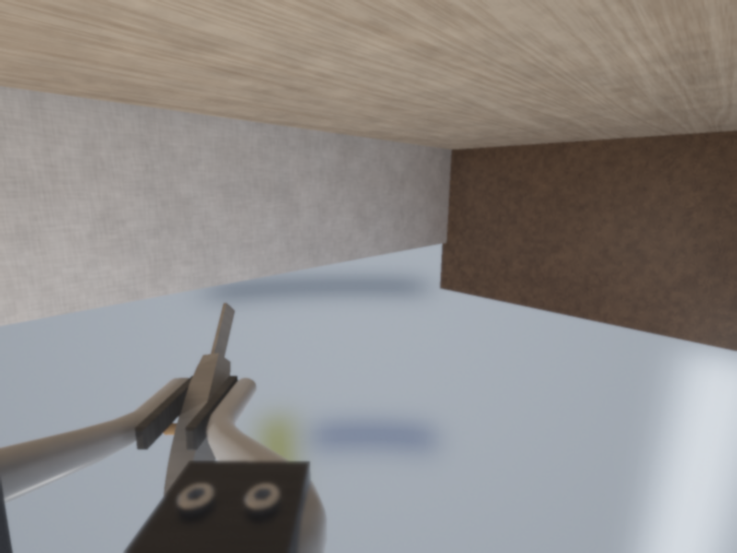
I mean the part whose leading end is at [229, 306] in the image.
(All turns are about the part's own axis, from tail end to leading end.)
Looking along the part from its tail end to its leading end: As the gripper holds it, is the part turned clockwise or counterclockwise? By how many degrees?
counterclockwise, 14 deg
